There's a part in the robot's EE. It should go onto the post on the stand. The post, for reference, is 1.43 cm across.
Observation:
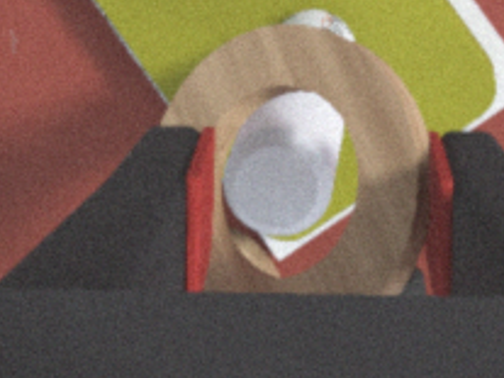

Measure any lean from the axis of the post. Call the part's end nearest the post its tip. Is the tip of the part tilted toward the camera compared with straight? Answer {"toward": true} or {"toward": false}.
{"toward": false}
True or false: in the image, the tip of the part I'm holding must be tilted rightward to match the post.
False
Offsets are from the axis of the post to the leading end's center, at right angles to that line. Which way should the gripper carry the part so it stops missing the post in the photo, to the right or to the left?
It should carry it to the left.
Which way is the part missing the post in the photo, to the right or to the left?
It's missing it to the right.
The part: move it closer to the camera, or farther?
Farther
